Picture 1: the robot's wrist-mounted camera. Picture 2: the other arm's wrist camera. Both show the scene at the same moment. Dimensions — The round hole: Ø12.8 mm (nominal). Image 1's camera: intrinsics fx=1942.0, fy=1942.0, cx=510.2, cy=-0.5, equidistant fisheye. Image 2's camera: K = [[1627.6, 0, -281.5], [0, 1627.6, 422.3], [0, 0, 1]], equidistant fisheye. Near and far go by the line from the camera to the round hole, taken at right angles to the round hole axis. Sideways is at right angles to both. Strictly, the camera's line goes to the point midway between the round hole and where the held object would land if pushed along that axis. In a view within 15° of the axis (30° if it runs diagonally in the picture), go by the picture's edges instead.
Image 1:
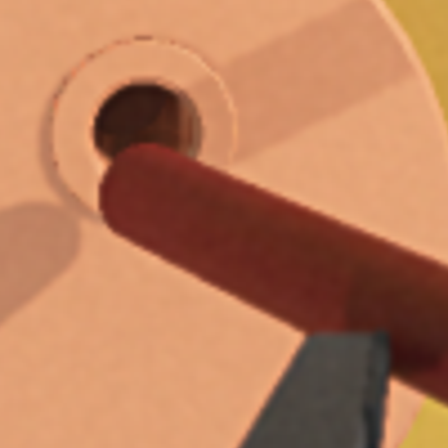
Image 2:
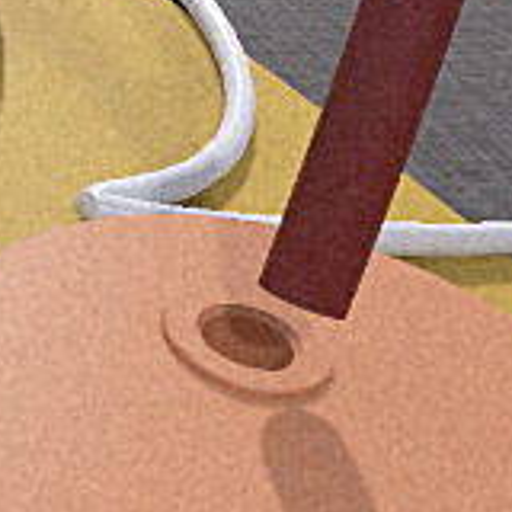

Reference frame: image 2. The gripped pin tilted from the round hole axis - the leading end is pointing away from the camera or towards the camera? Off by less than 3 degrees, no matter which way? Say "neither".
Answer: Towards

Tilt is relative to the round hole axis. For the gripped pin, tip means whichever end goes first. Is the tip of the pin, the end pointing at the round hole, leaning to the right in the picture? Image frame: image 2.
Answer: No

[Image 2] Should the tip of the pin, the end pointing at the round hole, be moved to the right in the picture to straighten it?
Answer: Yes

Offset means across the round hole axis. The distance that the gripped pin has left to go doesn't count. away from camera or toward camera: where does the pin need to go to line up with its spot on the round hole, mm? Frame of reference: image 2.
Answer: away from camera, 2.1 mm
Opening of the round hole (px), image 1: (144, 134)
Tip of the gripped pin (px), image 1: (143, 192)
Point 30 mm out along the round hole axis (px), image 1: (175, 195)
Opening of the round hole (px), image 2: (250, 336)
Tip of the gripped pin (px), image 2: (302, 299)
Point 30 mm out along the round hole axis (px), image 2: (315, 133)
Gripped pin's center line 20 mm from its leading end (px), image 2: (358, 151)
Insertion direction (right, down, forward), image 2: [-0.09, 0.78, 0.62]
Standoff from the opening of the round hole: 8.9 mm
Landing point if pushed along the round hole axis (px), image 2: (282, 356)
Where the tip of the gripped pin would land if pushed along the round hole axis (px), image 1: (135, 174)
